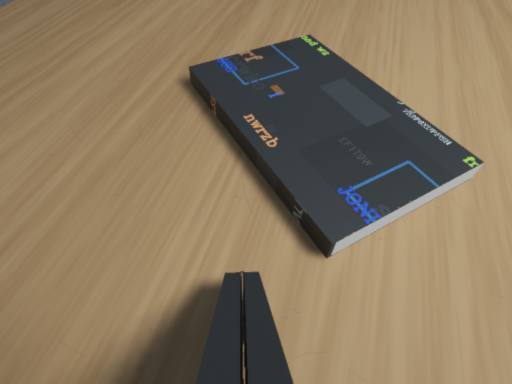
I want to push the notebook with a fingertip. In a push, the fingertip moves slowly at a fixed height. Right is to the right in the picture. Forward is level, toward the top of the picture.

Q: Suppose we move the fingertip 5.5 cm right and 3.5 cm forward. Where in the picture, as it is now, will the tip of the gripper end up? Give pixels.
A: (370, 213)

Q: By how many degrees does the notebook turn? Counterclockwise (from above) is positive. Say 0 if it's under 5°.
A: 15

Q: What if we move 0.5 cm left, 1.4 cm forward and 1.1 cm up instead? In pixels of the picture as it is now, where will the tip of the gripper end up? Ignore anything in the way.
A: (229, 240)

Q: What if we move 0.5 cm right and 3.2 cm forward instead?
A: (255, 216)

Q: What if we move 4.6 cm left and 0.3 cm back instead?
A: (112, 294)

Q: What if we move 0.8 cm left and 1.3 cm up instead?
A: (217, 272)

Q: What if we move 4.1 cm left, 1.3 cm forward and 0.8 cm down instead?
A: (142, 264)

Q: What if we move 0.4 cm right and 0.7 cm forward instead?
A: (252, 270)
